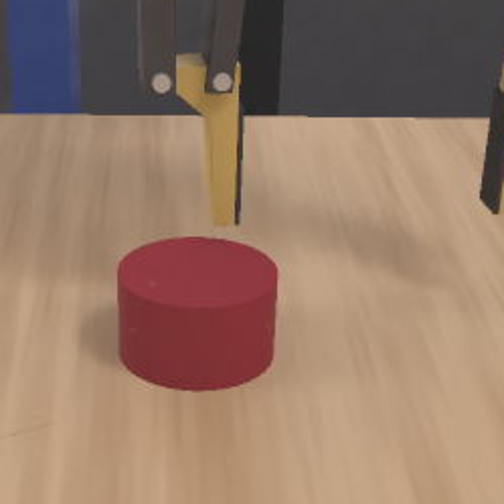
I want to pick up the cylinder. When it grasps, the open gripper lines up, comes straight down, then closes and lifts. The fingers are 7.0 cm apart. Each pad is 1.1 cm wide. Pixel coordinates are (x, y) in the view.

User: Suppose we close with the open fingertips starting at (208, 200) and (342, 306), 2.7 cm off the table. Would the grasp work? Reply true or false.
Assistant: false
